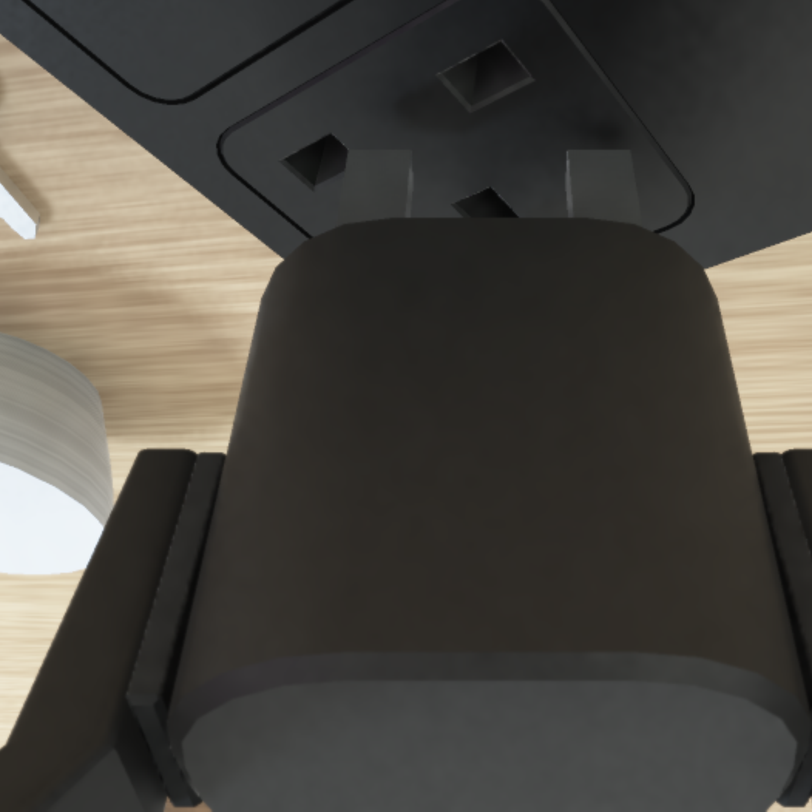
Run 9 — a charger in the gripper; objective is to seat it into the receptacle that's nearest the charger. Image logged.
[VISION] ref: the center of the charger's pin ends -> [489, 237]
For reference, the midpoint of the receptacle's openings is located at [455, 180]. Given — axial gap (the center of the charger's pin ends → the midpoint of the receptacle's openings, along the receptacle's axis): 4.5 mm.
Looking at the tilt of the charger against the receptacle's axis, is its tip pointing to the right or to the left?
left
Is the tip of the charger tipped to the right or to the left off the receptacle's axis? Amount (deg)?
left, 4°
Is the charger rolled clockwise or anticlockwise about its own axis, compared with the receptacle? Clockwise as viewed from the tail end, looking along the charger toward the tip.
clockwise
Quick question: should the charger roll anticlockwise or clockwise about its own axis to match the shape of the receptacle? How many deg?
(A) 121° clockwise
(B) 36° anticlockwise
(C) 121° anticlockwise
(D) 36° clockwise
B
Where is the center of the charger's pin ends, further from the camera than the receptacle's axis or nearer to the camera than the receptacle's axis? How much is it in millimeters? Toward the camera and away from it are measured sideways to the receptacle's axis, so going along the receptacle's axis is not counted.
further, 3.3 mm
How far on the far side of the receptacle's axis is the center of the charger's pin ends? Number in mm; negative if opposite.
3.3
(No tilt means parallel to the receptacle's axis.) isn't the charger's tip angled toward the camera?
no
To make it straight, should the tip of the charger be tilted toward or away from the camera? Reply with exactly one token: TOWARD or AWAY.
TOWARD
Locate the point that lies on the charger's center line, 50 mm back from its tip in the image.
[489, 652]
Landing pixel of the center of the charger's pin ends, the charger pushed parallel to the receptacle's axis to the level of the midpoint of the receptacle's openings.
[493, 206]
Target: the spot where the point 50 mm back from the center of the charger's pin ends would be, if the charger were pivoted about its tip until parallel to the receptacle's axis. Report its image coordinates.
[433, 693]
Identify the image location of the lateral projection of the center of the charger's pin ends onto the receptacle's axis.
[450, 211]
